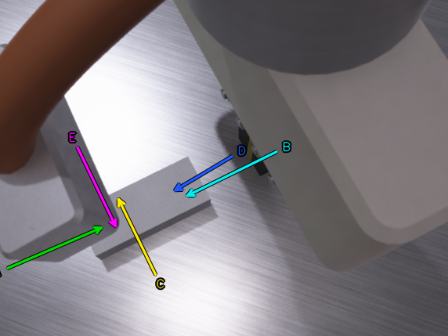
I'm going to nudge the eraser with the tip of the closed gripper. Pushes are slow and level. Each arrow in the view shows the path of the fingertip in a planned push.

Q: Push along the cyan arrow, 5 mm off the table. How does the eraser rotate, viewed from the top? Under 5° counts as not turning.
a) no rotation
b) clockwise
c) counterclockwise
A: a
